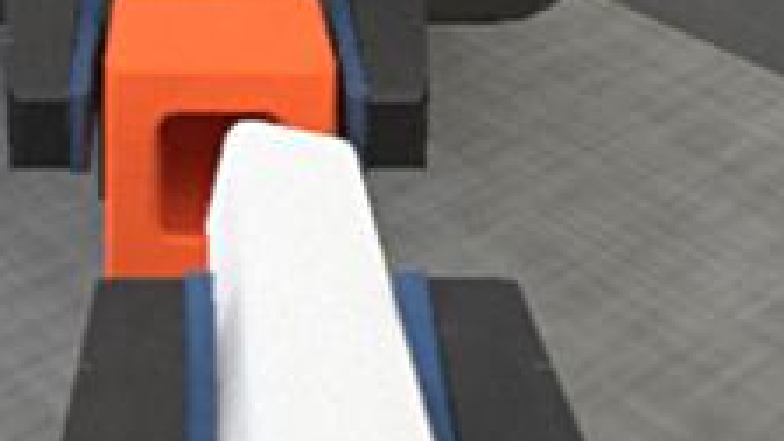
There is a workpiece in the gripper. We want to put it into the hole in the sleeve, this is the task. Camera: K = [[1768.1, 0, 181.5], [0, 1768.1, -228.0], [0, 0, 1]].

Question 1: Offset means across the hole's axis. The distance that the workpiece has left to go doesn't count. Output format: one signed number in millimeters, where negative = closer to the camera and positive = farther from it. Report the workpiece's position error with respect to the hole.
-1.2

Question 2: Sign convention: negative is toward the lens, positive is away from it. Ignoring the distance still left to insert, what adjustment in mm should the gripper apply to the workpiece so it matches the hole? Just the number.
1.2

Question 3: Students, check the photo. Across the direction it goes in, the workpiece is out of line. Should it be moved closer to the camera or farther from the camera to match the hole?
Farther

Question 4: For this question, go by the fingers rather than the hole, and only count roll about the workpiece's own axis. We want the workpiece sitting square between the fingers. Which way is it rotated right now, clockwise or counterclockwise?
Right now it's rotated clockwise, by 12°.

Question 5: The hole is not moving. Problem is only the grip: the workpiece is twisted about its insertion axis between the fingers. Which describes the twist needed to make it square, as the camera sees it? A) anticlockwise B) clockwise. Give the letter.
A

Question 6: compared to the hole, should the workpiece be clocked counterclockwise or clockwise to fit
counterclockwise

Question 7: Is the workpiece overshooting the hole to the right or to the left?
right

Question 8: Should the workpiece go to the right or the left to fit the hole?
It should go to the left.

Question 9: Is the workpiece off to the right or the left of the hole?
It's off to the right.
